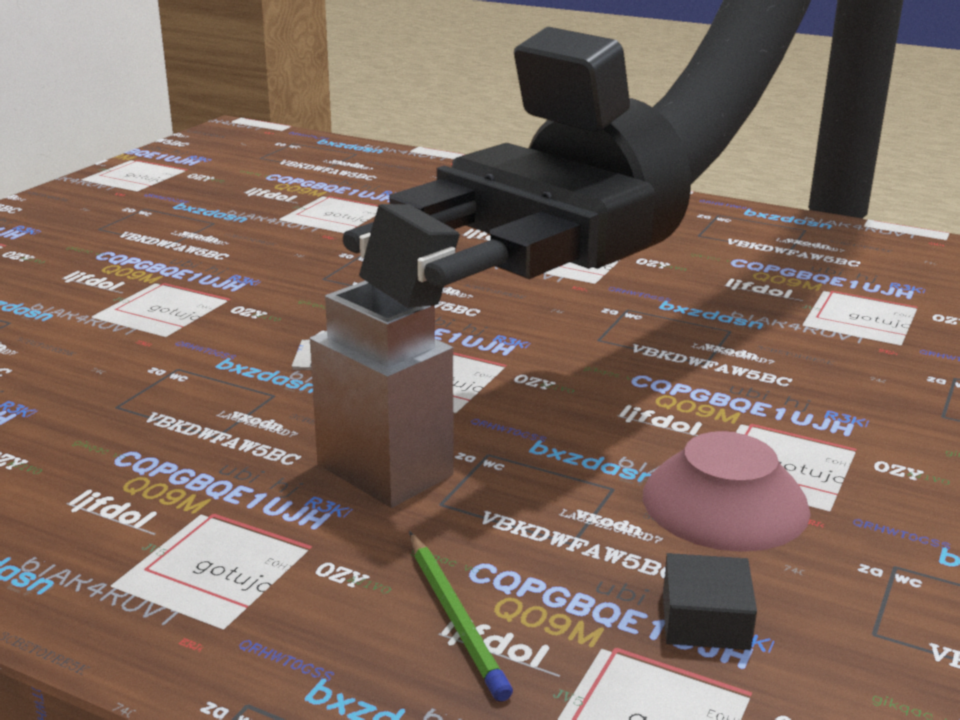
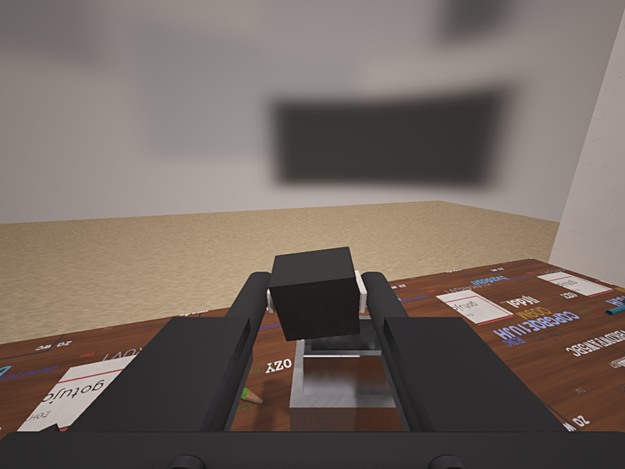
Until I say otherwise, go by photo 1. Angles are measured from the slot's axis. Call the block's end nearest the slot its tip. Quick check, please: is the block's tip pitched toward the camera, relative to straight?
Yes

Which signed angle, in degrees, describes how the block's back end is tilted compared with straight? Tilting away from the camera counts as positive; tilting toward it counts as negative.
+4°

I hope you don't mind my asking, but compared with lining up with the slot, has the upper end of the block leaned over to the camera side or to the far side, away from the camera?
Far side

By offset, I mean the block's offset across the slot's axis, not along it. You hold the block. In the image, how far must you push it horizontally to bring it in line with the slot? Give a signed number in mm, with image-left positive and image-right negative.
+7.8 mm

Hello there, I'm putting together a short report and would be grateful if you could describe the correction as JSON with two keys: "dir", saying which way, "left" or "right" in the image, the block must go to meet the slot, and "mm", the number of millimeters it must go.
{"dir": "left", "mm": 7.8}

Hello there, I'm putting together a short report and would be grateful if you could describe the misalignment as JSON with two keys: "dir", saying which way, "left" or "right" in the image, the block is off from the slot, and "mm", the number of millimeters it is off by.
{"dir": "right", "mm": 7.8}

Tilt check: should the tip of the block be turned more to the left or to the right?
right

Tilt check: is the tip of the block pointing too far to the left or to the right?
left

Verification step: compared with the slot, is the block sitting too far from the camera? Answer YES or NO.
NO

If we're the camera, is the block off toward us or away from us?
toward us
